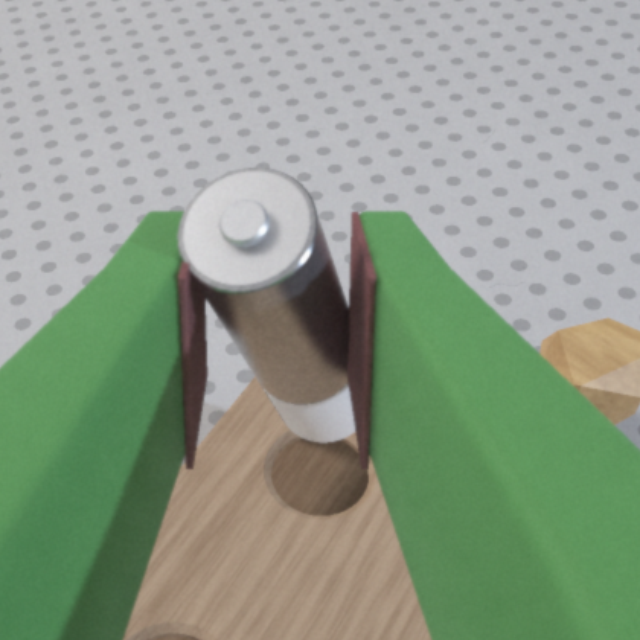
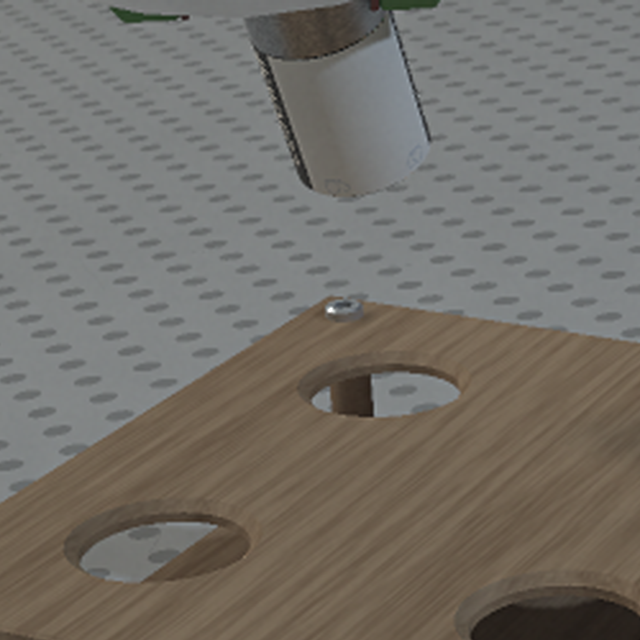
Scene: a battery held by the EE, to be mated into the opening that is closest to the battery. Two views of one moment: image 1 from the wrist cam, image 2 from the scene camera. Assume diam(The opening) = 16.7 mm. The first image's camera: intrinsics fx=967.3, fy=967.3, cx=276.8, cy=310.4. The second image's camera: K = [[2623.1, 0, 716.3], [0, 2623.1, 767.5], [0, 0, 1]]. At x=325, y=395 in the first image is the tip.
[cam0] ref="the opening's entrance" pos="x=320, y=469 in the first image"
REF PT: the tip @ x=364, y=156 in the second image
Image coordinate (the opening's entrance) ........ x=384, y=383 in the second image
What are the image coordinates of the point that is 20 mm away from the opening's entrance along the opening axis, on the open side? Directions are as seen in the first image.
x=324, y=397
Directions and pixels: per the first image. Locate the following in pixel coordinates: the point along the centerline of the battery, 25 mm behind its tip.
x=293, y=327
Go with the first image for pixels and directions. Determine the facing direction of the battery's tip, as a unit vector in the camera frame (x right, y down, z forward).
[0.20, 0.41, 0.89]
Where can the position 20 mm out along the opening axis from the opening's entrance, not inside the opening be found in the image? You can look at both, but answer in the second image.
x=370, y=207
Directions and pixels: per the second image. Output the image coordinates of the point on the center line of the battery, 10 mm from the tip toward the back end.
x=338, y=75
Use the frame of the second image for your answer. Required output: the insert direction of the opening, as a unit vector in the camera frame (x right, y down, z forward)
[0.01, 0.86, 0.51]
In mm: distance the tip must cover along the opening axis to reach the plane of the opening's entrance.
27 mm
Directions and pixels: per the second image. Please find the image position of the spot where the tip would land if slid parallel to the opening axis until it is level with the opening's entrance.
x=384, y=400
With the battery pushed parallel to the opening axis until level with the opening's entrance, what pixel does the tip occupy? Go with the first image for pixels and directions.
x=319, y=495
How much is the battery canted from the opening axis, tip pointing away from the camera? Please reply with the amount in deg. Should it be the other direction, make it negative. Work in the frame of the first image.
+18
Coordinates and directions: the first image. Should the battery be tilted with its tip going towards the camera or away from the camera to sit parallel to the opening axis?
towards
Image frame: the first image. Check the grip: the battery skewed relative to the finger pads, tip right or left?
right
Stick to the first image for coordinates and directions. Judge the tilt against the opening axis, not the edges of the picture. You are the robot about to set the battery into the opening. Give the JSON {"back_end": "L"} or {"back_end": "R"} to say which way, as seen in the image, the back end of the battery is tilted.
{"back_end": "L"}
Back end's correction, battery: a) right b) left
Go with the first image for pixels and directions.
a
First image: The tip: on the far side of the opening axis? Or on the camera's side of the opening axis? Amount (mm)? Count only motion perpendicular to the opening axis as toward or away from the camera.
5 mm to the camera's side
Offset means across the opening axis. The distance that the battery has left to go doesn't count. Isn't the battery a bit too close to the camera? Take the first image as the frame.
Yes
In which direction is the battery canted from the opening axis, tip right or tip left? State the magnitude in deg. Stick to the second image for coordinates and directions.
12° right
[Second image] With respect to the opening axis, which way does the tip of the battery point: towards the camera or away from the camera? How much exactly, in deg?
17° away
